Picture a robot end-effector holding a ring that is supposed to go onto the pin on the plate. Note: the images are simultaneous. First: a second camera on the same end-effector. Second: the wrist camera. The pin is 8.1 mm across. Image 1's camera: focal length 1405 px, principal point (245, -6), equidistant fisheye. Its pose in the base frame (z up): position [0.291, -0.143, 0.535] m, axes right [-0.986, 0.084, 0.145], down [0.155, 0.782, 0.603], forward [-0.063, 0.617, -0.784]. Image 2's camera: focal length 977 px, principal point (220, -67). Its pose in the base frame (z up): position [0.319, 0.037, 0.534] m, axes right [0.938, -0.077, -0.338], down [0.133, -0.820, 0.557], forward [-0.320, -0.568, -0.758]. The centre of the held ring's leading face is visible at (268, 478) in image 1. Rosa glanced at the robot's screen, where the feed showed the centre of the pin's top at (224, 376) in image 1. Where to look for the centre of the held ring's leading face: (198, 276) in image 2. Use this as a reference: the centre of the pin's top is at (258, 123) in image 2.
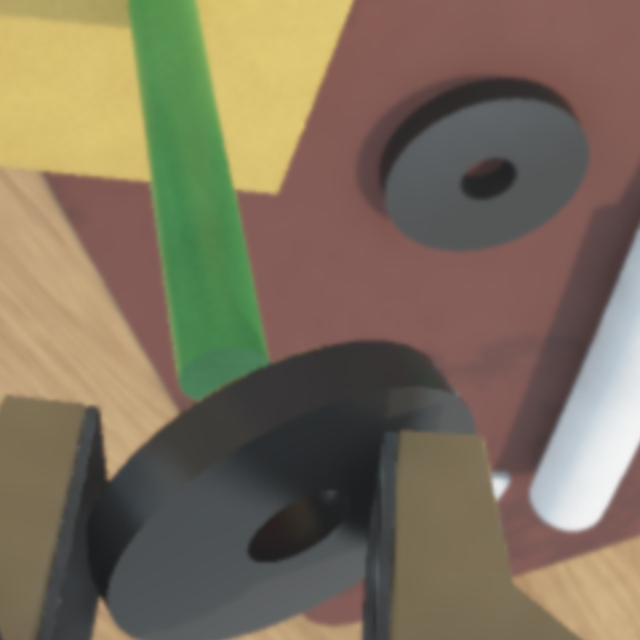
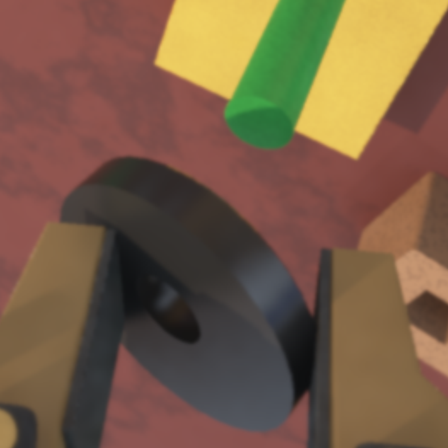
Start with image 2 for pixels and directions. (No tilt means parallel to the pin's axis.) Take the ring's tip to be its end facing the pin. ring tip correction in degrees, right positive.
-18
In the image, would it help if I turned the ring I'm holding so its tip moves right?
No
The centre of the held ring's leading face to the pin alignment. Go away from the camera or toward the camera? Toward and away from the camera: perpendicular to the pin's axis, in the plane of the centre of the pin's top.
Toward
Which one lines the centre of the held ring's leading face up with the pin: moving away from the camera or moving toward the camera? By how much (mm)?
Toward, 8 mm
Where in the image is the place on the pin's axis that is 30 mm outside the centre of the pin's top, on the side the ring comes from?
(154, 359)
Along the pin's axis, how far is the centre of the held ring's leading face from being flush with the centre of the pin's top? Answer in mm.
16 mm
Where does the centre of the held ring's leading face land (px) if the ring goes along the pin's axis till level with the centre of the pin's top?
(246, 164)
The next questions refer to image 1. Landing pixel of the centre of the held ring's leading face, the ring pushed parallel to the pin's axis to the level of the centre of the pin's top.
(238, 320)
